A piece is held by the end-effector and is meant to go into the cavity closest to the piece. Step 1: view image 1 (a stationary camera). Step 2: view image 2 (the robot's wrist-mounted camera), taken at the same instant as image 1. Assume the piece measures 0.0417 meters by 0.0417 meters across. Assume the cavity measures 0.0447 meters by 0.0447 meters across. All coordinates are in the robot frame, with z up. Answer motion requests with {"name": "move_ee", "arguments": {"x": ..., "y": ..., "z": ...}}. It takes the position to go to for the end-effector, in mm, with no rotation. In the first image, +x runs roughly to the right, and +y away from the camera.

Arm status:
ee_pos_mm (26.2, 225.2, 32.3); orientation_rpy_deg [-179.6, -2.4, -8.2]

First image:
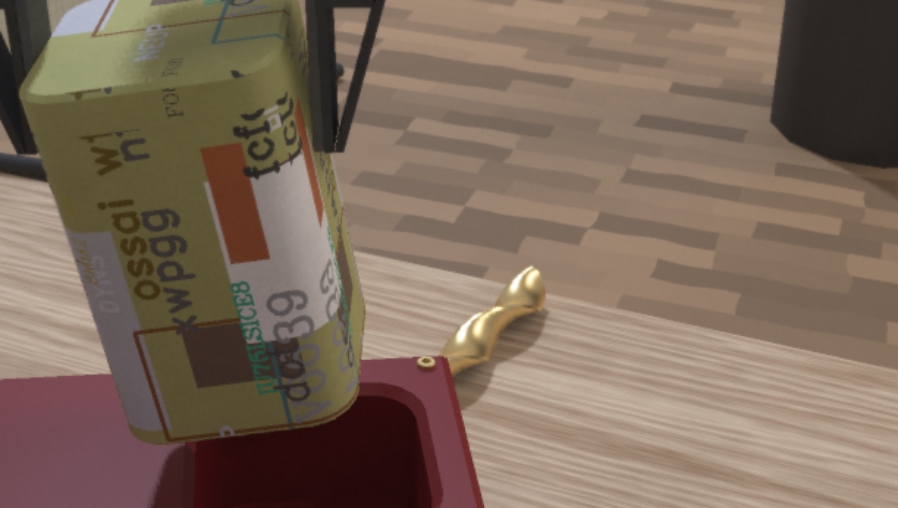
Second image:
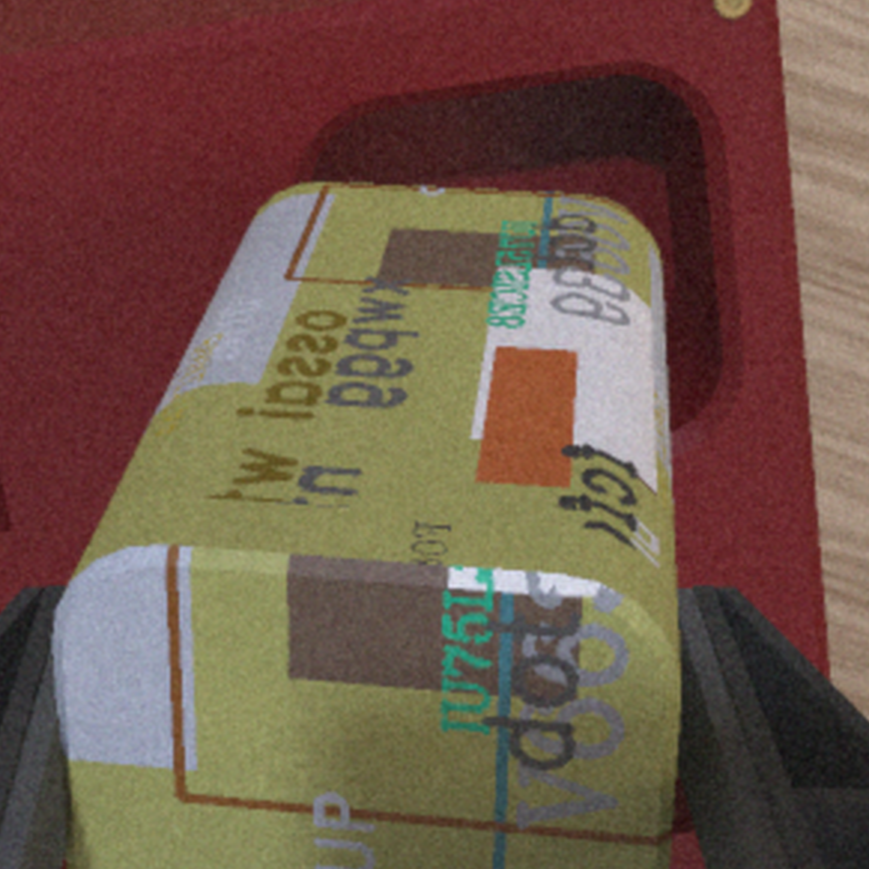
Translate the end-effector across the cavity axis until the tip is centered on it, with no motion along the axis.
{"name": "move_ee", "arguments": {"x": 36.7, "y": 225.3, "z": 32.3}}
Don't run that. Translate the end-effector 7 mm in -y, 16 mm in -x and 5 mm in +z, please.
{"name": "move_ee", "arguments": {"x": 10.2, "y": 218.2, "z": 37.3}}
